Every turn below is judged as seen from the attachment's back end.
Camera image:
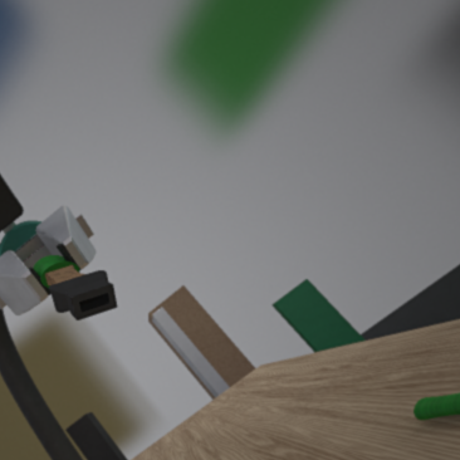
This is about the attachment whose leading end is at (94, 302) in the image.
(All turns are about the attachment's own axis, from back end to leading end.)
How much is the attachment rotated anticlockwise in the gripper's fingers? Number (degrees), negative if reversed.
+21
